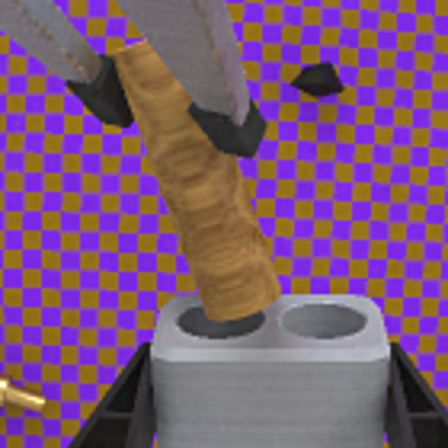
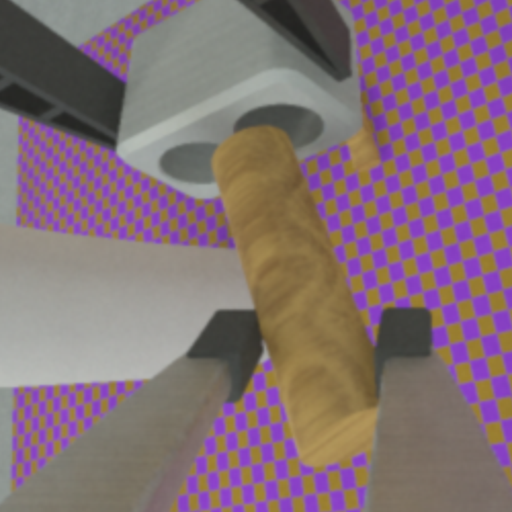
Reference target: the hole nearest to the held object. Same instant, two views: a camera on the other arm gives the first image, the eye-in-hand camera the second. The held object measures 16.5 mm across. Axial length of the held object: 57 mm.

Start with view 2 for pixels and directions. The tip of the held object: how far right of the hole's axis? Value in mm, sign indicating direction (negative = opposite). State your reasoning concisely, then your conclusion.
Tip at (251, 154), hole at (280, 130)
Gap along the axis ≈ 4.9 mm
Pushed straight in, it lands at (252, 133)
Its miss has a component of 28.0 px left
Scale that way ≈ 4.86 px/mm
Offset = 28.0 / 4.86 = 5.8 mm
=> -5.8

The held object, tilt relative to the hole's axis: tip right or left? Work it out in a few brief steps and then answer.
Tip at (251, 154)
50 mm back along its center line: (335, 392)
If it were straight, that would be at (246, 427)
The difference has a component of 88.6 px right
At about 6.3 px/mm, that's 88.6 / 6.3 = 14.1 mm
Its back end leans asin(14.1 / 50) = 16° that way, so its tip points left
=> Left

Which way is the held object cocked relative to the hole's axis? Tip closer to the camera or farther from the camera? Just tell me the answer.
Farther

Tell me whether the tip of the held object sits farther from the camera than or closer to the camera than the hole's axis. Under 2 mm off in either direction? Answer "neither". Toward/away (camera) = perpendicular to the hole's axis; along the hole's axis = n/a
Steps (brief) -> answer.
View 2: tip at (251, 154), hole at (280, 130)
View 1: tip at (244, 302), hole at (219, 318)
Let g be the gap along the axis, d the offset away from view 2's camera, and s the offset to the right in view 2
s ≈ -5.8 mm
In view 2 it looks 4.8 mm out along the axis: 0.84 g + 0.54 d + 0.01 s = 4.8
In view 1 it looks 5.1 mm across the axis (right is positive): 0.69 d - 0.73 s = 5.1
Solving: g = 5.0 mm, d = 1.3 mm
=> neither
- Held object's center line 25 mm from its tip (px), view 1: (204, 190)
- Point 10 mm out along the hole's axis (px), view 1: (218, 275)
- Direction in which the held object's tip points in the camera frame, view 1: [0.31, 0.91, 0.29]
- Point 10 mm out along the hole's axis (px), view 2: (280, 173)
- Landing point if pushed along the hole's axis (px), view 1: (244, 324)
